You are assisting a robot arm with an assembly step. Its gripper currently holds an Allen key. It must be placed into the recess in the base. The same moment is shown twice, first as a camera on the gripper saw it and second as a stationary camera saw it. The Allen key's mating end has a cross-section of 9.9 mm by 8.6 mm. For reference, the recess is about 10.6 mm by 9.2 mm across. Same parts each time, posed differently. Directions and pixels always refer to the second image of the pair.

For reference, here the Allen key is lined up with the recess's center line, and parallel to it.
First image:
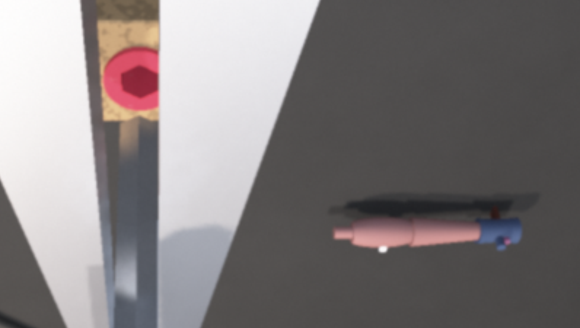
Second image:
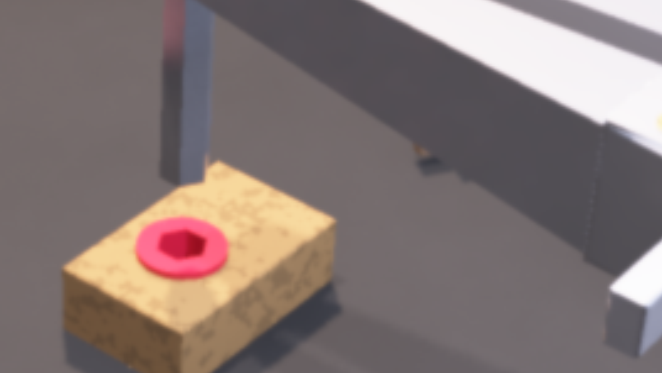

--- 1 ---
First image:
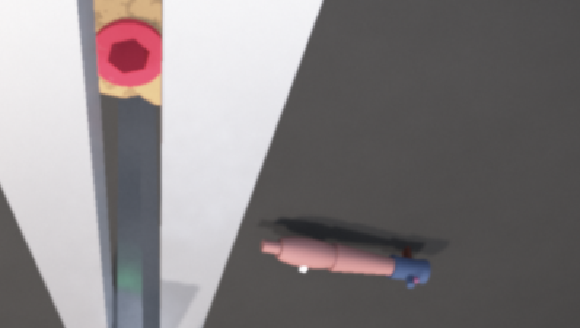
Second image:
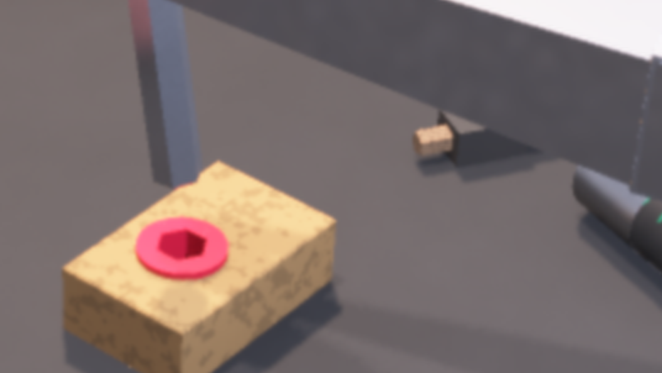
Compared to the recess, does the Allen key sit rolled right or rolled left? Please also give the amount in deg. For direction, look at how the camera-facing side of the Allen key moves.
0°
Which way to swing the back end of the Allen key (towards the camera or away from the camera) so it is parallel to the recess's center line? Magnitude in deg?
2° towards
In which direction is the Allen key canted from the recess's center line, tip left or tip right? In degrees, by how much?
8° right
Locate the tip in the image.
(178, 177)
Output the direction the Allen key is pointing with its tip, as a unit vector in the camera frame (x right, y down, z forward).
[0.11, 0.84, 0.53]
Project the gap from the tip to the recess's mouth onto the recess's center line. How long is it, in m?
0.0168 m
